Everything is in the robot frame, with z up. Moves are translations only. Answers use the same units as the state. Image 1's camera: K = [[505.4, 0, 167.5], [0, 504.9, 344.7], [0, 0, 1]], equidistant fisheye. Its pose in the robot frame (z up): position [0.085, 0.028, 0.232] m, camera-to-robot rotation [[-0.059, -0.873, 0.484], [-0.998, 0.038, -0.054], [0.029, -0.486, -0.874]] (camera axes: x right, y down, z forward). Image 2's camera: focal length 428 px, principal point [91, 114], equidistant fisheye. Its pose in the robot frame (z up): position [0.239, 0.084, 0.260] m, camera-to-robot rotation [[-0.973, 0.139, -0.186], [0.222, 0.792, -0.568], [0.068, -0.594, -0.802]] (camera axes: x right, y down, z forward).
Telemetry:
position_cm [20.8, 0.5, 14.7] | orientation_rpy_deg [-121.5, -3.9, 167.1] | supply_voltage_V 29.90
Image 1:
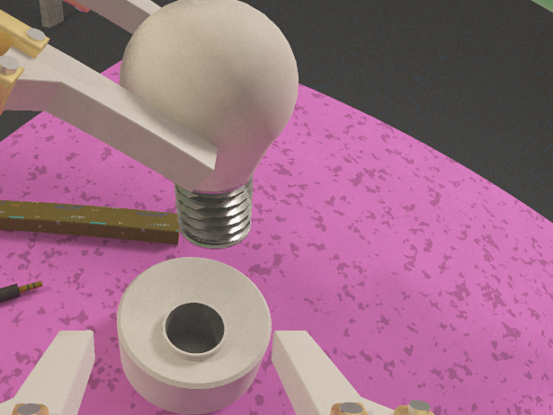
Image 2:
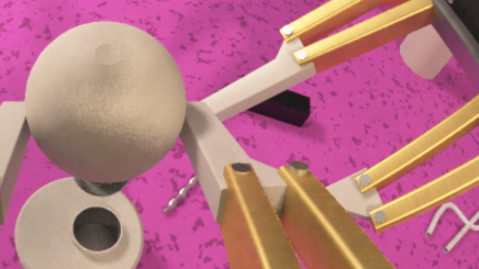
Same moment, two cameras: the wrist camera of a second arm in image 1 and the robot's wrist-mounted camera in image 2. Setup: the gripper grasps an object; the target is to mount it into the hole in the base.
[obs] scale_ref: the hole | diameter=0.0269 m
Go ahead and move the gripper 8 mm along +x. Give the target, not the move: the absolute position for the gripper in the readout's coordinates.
[21.6, 0.5, 14.7]
